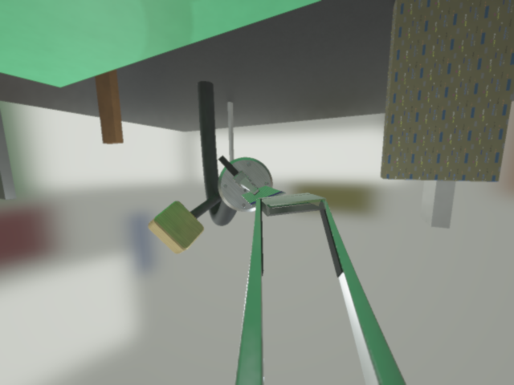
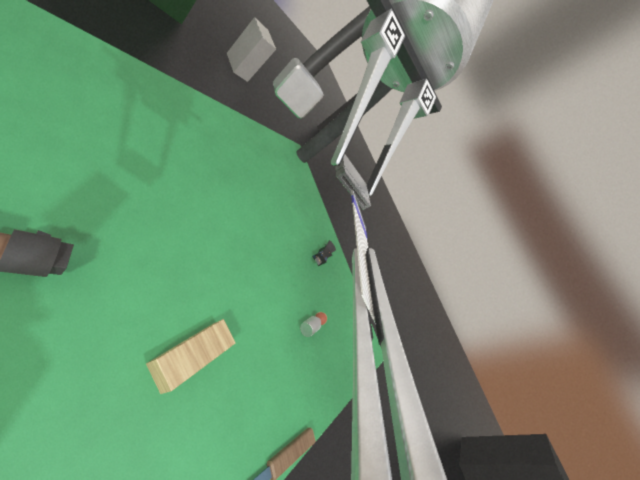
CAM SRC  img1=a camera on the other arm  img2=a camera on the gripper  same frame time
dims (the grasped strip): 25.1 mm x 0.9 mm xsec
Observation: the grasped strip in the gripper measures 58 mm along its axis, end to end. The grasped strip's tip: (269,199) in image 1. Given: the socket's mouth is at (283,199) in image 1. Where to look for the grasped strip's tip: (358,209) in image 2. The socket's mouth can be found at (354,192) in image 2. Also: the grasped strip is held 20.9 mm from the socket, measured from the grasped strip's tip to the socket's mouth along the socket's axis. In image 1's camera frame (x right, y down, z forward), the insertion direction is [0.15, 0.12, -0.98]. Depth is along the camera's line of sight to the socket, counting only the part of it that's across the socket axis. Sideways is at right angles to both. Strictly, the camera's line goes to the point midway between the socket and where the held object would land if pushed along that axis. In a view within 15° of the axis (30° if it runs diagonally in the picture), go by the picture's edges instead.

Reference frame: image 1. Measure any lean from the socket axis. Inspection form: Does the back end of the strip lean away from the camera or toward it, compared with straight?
The back end leans 2.4° toward the camera.
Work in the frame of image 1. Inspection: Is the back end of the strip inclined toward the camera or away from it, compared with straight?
The back end is inclined 2.4° toward the camera.
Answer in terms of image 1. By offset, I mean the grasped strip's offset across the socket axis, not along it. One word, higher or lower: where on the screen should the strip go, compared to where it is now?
higher
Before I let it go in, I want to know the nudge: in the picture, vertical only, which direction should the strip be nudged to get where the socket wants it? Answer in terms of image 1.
Up
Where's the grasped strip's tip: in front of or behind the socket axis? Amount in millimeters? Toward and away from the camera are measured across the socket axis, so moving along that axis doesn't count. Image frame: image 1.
2 mm in front
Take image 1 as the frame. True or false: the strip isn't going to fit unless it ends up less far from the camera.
False
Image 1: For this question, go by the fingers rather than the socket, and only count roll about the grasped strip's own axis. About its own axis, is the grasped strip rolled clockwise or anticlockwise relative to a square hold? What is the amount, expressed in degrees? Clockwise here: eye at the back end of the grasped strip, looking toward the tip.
22.8° anticlockwise
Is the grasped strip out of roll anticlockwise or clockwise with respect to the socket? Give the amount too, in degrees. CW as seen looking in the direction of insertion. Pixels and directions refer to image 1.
15.2° clockwise
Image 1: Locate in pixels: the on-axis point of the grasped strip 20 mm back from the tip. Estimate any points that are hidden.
(262,195)
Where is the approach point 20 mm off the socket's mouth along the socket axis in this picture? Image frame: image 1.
(275,195)
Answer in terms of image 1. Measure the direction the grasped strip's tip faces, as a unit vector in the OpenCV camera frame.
[0.20, 0.12, -0.97]
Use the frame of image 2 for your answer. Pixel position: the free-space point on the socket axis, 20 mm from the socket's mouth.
(358,215)
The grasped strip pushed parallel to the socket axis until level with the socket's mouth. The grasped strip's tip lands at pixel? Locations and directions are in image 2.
(354,185)
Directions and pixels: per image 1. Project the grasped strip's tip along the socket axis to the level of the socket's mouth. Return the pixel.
(277,204)
